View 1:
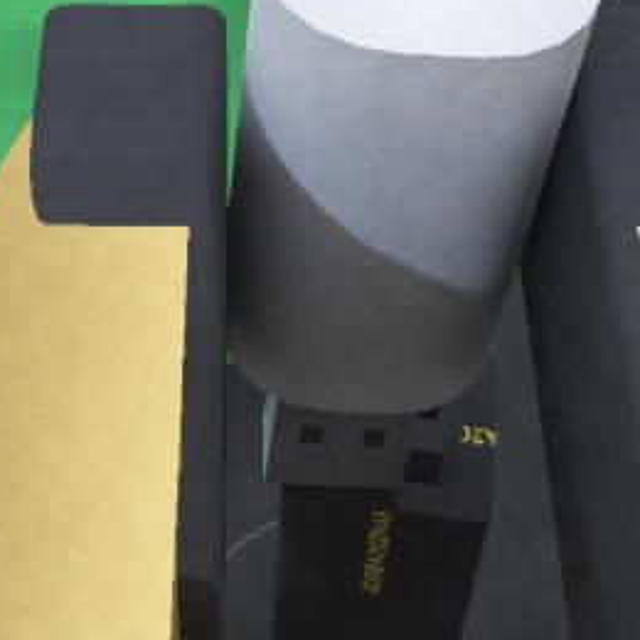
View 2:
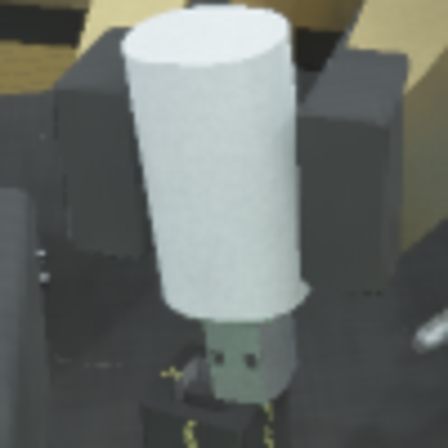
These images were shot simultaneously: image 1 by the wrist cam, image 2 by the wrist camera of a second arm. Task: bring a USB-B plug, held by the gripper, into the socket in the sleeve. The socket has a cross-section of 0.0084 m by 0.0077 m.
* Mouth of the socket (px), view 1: (392, 423)
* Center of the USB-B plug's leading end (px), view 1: (329, 433)
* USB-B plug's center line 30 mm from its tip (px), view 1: (399, 98)
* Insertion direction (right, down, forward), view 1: [-0.02, 0.70, 0.72]
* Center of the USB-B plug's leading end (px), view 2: (251, 382)
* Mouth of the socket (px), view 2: (213, 385)
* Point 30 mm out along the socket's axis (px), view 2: (190, 135)
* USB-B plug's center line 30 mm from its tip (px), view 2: (217, 129)
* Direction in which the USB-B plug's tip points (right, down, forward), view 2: [0.14, 0.85, 0.50]
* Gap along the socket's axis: 0.4 mm
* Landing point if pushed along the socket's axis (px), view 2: (251, 385)
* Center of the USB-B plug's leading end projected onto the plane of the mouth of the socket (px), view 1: (328, 436)
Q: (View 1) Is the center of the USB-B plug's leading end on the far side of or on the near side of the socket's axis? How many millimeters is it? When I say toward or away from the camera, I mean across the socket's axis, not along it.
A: Near side, 1.6 mm
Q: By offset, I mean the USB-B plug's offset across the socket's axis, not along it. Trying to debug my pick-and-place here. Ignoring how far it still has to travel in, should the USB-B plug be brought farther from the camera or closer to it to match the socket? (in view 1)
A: Farther
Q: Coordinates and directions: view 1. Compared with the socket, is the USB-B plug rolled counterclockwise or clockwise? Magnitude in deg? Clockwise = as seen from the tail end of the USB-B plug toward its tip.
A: Counterclockwise, 8°
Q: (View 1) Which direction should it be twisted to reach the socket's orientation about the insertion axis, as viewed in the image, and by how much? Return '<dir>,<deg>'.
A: clockwise,8
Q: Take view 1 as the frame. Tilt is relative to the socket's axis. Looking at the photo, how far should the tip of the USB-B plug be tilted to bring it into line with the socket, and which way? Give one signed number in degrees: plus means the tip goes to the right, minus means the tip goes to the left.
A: 3°
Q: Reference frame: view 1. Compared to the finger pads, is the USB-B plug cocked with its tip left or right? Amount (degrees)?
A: Left, 4°
